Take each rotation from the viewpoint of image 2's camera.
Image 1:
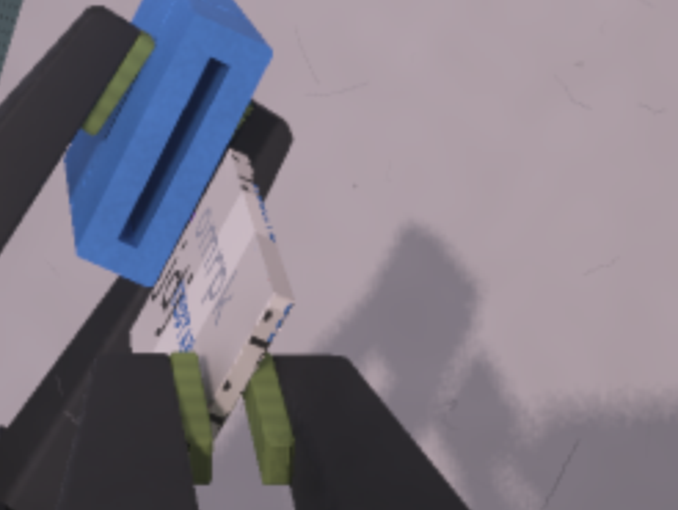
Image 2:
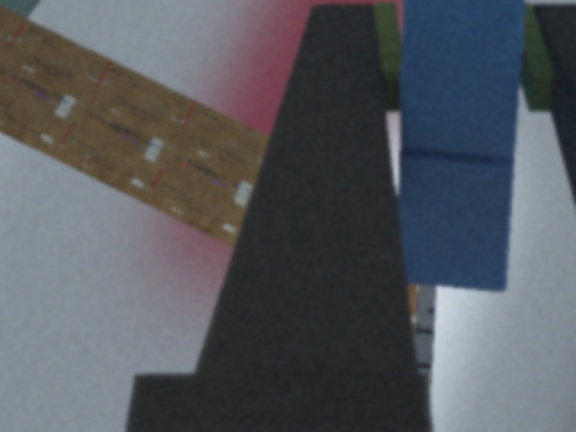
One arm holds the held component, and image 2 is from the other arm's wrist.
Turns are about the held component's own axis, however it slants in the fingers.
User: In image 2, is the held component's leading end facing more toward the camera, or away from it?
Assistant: toward

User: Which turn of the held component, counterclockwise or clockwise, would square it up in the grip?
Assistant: clockwise
